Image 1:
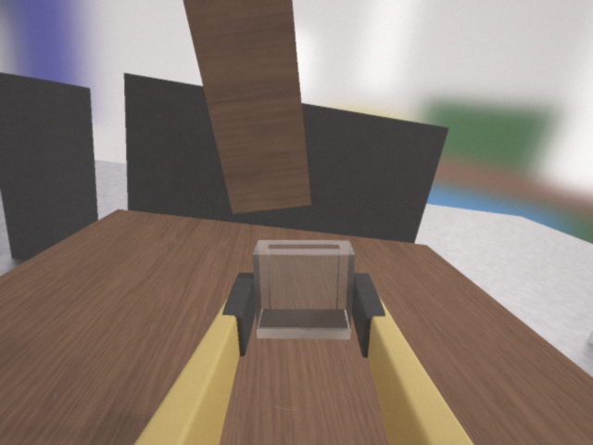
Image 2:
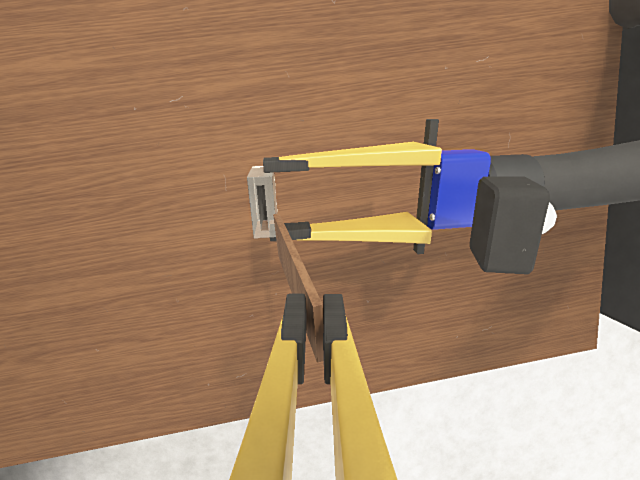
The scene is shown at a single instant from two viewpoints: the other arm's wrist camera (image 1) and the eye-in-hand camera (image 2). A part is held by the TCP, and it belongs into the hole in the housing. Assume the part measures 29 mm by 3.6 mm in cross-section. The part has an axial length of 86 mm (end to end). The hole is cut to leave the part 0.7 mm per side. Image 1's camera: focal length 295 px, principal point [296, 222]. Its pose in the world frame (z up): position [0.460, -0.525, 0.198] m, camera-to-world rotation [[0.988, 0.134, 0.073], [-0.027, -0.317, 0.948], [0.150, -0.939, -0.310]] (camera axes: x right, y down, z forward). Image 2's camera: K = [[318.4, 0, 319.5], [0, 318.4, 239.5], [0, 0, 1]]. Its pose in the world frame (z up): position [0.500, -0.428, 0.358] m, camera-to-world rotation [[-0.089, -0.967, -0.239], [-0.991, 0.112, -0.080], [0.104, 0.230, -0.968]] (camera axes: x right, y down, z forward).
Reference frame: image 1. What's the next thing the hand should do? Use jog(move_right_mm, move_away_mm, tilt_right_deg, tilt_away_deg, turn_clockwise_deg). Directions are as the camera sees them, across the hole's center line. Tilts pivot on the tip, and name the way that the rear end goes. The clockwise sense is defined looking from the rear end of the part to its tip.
jog(12.1, 9.2, 6, 10, 3)
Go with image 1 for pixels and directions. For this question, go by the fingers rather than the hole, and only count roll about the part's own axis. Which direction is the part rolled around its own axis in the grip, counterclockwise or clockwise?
Counterclockwise
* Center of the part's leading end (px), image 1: [272, 207]
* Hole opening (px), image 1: [303, 246]
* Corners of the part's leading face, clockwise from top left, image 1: [234, 209], [310, 201], [311, 205], [232, 214]
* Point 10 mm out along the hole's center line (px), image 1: [303, 224]
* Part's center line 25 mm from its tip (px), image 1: [261, 140]
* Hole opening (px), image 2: [262, 208]
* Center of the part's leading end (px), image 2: [278, 235]
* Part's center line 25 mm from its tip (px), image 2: [287, 255]
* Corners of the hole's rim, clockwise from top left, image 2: [256, 185], [264, 185], [268, 230], [260, 230]
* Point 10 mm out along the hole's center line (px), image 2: [261, 213]
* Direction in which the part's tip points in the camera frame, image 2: [-0.29, -0.45, 0.85]
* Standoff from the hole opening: 19.7 mm
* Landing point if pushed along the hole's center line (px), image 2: [279, 224]
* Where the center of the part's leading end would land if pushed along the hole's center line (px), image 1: [273, 256]
